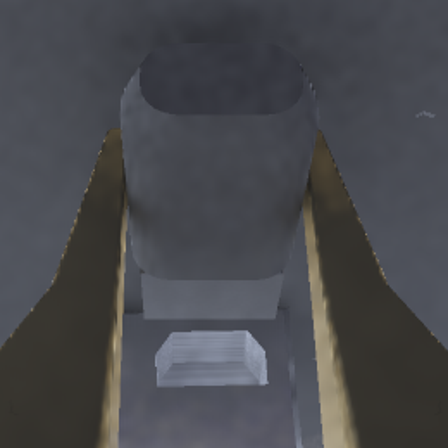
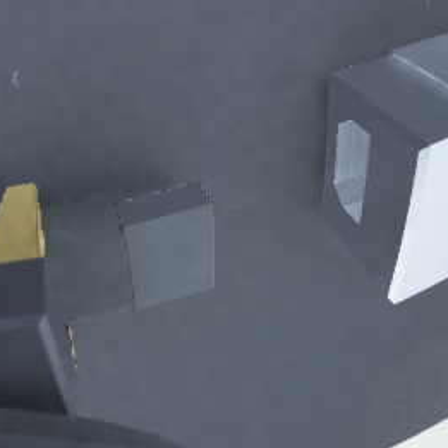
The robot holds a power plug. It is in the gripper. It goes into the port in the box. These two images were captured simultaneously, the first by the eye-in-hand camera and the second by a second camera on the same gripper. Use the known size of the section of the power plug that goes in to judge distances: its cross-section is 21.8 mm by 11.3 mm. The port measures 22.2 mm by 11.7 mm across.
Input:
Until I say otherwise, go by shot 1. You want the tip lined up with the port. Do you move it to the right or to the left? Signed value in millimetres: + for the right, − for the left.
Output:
1.2
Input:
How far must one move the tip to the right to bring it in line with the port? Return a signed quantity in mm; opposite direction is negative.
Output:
1.2
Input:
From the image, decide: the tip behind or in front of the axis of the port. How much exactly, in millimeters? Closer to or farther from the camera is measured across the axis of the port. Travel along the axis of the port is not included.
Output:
In front, 2.3 mm
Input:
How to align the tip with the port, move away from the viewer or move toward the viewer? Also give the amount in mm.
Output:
Away, 2.3 mm
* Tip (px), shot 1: [209, 289]
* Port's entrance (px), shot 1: [211, 357]
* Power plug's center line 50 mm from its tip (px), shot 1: [219, 104]
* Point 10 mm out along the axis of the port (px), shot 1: [212, 337]
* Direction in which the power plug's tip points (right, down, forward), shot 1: [0.00, 0.55, 0.84]
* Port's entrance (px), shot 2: [350, 168]
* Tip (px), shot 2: [204, 229]
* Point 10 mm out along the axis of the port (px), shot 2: [311, 182]
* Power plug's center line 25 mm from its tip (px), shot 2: [77, 262]
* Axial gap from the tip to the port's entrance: 34.7 mm
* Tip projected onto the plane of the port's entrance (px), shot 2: [355, 179]
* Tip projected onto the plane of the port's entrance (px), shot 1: [204, 368]
